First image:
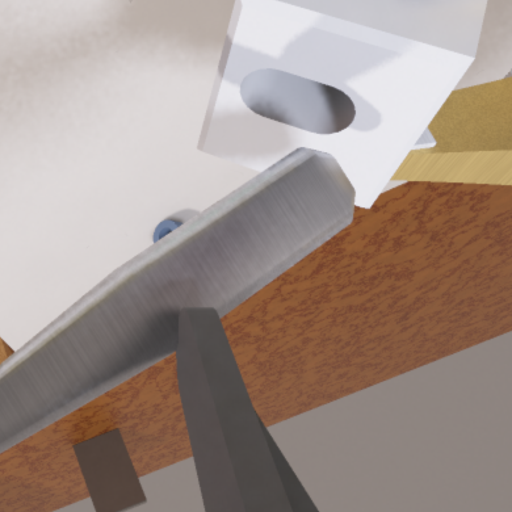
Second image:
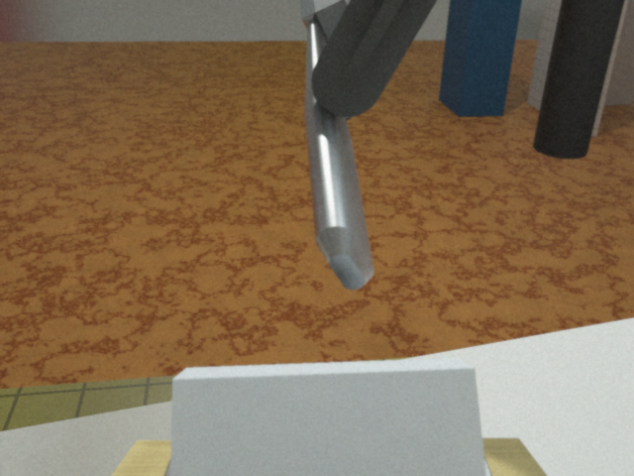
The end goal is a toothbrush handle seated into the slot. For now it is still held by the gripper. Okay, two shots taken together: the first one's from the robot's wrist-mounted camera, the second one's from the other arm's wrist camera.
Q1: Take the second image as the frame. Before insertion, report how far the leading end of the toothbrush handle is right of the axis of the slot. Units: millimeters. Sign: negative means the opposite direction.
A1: 3.4
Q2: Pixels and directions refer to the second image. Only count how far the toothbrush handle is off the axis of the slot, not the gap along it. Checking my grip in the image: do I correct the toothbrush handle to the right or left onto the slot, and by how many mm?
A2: Left, 3.4 mm
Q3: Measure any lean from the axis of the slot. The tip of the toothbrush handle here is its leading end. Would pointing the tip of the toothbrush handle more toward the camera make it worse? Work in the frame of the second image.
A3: Yes
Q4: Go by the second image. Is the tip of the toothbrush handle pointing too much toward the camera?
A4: Yes
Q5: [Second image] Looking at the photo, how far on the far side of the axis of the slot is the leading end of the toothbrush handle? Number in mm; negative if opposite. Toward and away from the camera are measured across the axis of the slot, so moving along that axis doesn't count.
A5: -11.5
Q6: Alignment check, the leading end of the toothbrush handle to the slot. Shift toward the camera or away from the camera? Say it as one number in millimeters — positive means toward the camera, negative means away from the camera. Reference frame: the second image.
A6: -11.5
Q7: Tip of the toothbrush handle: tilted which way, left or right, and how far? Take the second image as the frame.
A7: 3° to the right
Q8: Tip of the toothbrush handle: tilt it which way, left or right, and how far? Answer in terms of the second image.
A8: 3° to the left
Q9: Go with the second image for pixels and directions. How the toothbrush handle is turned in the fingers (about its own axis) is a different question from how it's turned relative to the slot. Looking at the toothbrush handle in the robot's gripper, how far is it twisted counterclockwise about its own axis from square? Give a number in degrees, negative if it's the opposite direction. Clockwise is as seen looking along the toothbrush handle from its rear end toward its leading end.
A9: -24
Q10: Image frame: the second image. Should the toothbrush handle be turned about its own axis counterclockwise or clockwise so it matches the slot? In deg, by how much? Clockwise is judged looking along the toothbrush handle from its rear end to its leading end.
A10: 25° counterclockwise
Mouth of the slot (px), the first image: (296, 102)
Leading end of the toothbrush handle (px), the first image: (337, 176)
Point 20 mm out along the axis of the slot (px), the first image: (268, 174)
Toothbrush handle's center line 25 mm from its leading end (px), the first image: (238, 245)
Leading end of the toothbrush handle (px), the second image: (347, 272)
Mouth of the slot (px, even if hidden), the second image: (334, 373)
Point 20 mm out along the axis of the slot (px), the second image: (329, 272)
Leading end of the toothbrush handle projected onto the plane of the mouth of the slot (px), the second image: (352, 367)
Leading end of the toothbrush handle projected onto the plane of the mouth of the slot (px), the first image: (358, 112)
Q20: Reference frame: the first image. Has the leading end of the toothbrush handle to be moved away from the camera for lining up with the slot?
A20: Yes
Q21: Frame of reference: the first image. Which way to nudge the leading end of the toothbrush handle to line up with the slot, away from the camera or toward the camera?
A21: Away
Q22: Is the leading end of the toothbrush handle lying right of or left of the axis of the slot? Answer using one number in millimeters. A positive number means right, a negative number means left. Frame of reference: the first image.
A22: 11.9
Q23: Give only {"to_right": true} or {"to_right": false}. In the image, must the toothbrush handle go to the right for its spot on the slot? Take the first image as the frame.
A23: {"to_right": false}
